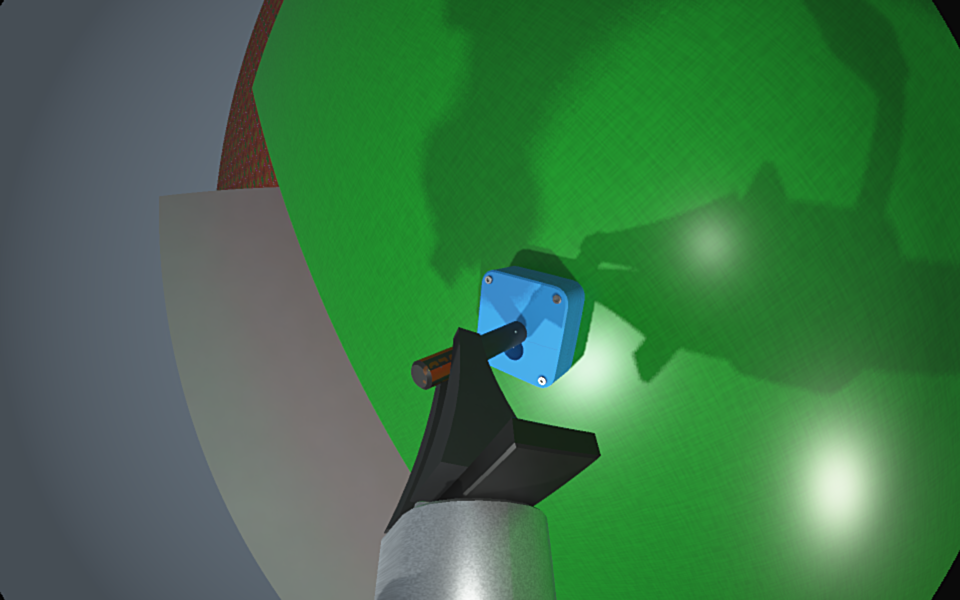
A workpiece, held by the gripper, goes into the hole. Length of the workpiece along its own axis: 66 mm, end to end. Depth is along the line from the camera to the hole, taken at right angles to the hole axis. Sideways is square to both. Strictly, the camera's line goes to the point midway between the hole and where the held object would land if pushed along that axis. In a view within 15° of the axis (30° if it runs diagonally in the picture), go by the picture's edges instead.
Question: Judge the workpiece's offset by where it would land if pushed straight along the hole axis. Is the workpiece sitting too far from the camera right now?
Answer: No
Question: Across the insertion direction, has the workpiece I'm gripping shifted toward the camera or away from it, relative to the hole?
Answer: It has shifted toward the camera.
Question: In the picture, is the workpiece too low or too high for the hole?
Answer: It's too high in the picture.
